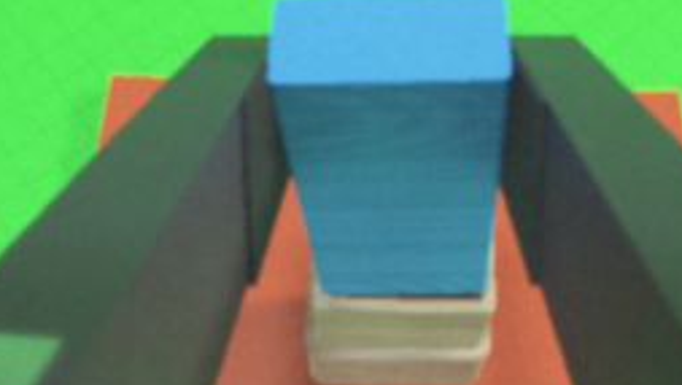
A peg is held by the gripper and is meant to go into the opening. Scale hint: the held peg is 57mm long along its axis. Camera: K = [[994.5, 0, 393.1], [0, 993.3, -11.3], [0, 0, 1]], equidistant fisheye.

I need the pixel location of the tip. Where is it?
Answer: (403, 259)
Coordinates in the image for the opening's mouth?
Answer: (404, 264)
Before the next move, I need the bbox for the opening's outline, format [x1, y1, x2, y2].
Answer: [326, 229, 481, 299]
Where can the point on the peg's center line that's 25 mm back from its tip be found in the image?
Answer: (398, 181)
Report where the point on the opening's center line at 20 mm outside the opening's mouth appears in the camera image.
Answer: (410, 216)
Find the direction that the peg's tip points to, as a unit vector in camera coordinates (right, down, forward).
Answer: [0.04, 0.64, 0.77]
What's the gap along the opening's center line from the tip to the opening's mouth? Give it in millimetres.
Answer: 13 mm
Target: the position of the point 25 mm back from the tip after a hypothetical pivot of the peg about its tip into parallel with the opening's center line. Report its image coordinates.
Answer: (411, 189)
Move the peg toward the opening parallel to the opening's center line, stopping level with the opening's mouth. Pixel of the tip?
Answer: (400, 287)
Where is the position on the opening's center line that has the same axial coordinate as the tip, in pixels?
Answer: (407, 234)
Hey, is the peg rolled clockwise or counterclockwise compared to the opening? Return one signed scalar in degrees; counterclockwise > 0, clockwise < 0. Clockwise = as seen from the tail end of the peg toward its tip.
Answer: 1
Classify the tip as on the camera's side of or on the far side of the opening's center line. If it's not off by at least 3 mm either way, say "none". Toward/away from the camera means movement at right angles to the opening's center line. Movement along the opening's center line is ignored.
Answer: camera's side
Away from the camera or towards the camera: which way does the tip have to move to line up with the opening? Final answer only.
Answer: away
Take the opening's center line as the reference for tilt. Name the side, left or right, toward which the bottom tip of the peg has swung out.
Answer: right
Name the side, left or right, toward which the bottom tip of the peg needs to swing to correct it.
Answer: left
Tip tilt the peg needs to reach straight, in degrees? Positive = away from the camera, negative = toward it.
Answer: +2°
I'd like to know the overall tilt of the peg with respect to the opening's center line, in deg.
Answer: 5
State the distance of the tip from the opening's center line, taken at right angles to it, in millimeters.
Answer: 4
